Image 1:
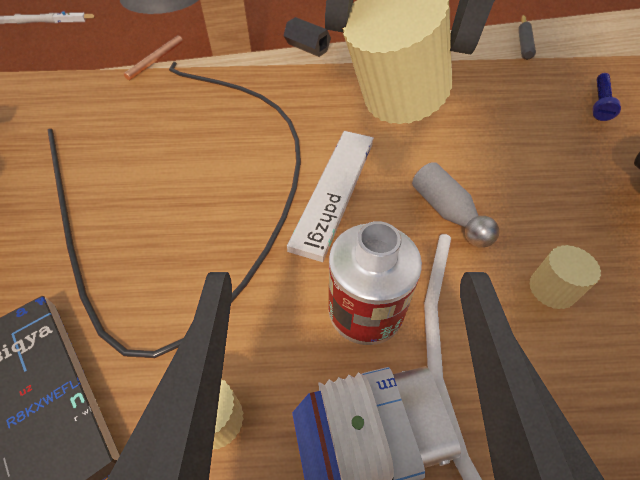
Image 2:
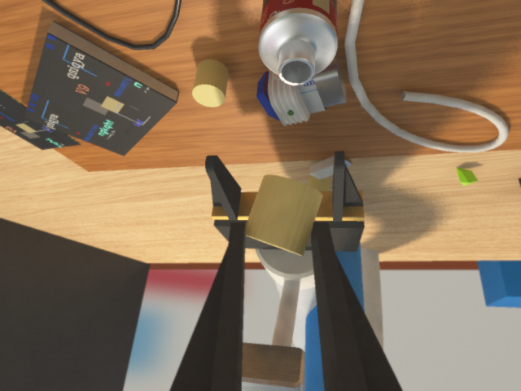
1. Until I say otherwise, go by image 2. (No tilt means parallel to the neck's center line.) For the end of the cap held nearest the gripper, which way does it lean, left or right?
left

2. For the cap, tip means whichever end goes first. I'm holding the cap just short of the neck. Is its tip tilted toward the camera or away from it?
Toward the camera.

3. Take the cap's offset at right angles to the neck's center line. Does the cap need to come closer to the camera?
No.
